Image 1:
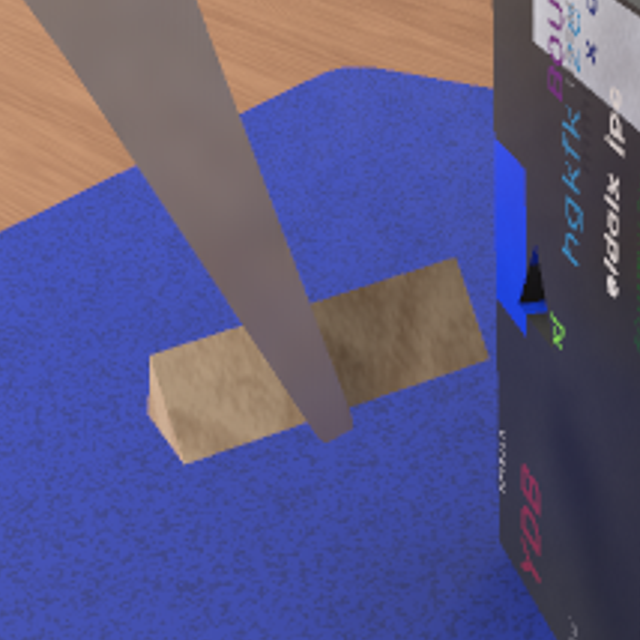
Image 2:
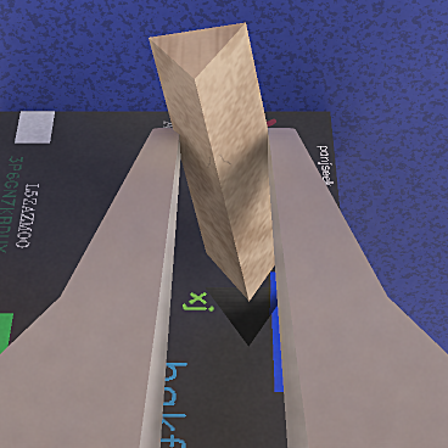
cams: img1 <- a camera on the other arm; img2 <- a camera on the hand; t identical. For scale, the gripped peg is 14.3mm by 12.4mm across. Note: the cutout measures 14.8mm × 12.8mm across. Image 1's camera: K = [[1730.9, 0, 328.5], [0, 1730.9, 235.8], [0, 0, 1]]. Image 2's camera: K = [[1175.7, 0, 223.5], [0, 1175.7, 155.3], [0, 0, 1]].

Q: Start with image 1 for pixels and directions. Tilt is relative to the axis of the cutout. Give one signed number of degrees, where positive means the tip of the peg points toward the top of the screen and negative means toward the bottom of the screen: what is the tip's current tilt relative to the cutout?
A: 9
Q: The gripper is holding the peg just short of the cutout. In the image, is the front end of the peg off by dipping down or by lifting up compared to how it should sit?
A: up
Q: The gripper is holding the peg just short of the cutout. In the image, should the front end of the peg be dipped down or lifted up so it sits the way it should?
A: down
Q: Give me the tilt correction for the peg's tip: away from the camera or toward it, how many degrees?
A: Toward the camera, 7°
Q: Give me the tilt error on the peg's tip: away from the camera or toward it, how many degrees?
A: Away from the camera, 7°
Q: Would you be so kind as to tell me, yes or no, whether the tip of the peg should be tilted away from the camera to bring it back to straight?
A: No
